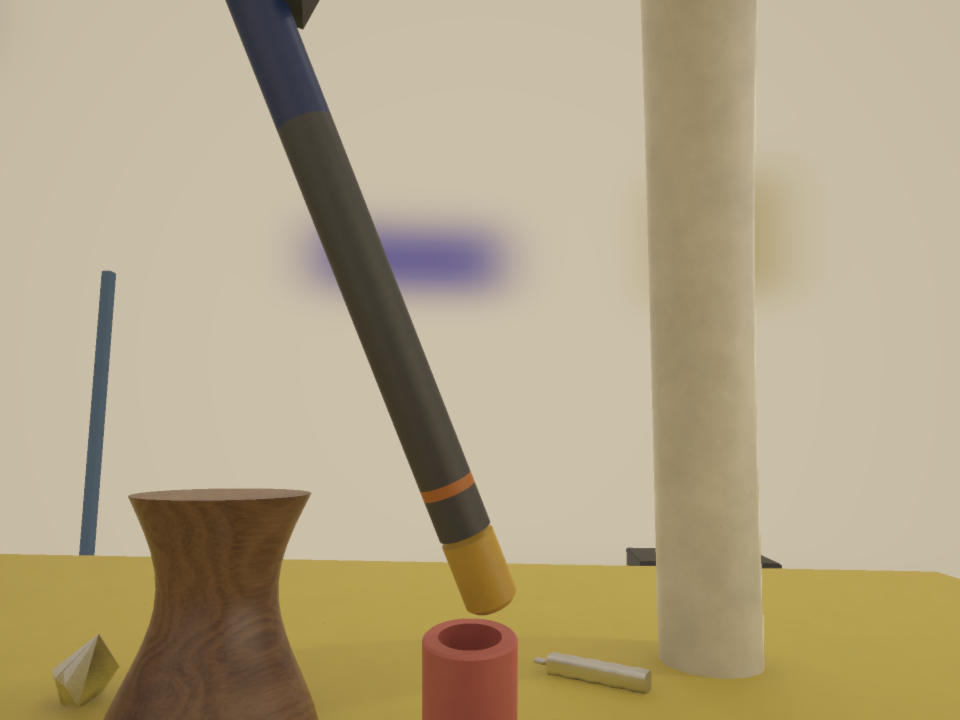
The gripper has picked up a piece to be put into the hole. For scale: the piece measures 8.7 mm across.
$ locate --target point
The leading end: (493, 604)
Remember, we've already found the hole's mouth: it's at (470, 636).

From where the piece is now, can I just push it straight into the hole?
No. Swing the piece's rear end 21° right and 2° farther from the camera, pivoting on its leading end. Move the piece 3.8 mm left and 1.1 mm closer to the camera. Then slide it straight in.
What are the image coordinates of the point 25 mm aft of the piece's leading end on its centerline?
(437, 460)
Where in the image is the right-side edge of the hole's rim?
(502, 636)
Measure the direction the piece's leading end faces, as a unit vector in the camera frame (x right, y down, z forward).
[0.36, 0.93, 0.05]
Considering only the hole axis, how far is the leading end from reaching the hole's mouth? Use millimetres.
4.8 mm
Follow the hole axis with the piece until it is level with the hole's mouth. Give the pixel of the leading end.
(493, 633)
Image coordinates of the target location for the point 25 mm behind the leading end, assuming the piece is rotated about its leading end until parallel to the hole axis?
(494, 449)
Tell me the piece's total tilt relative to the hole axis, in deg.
21
